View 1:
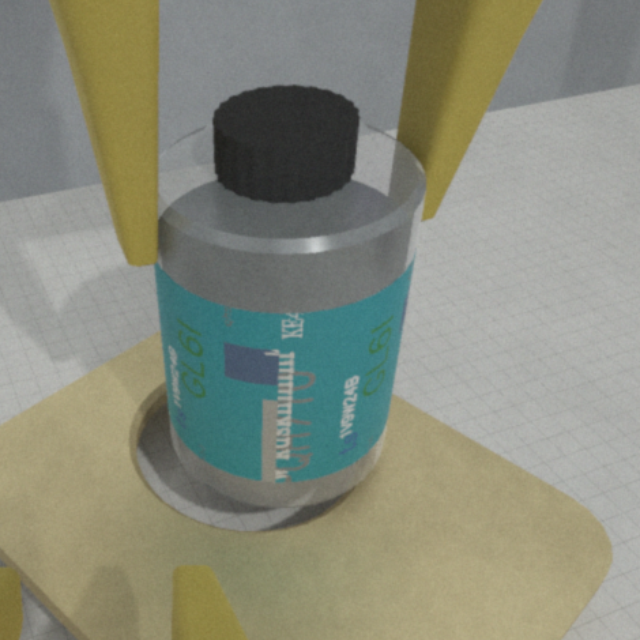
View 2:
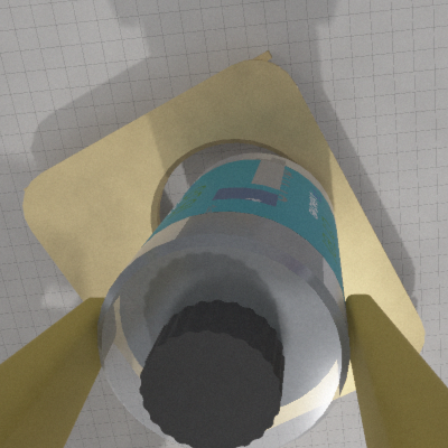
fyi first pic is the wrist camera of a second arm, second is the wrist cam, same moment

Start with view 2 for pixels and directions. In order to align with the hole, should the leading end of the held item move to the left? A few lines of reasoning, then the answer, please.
Leading end at (258, 226), hole at (236, 223)
Gap along the axis ≈ 2.0 mm
Pushed straight in, it lands at (258, 224)
Its miss has a component of 21.9 px to the right
Scale that way ≈ 2.55 px/mm
Offset = 21.9 / 2.55 = 8.6 mm
Answer: yes

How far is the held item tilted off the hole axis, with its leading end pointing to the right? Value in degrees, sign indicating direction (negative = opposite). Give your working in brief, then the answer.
Leading end at (258, 226)
50 mm back along its center line: (239, 290)
If it were straight, that would be at (251, 290)
The difference has a component of 10.9 px to the left
At about 3.42 px/mm, that's 10.9 / 3.42 = 3.2 mm
Its back end leans asin(3.2 / 50) = 4° that way, so its leading end points to the right
Answer: 4

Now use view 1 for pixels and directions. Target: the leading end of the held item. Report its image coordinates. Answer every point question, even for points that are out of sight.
(276, 428)

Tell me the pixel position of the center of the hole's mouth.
(246, 437)

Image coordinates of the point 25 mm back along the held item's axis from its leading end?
(278, 363)

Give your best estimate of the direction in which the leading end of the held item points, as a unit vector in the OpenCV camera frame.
[0.06, 0.73, 0.68]

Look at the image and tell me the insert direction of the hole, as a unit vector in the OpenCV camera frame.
[0.00, 0.75, 0.67]

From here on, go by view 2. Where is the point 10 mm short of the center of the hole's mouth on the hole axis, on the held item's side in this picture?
(234, 233)

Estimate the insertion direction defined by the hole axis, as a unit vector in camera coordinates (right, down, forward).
[0.00, -0.28, 0.96]

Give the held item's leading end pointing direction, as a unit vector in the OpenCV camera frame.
[0.06, -0.28, 0.96]

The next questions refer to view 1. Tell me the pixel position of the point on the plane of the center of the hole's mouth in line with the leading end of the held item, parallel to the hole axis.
(275, 433)

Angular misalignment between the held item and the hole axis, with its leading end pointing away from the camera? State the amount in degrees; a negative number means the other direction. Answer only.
2

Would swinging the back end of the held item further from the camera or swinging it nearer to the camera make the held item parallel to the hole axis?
further
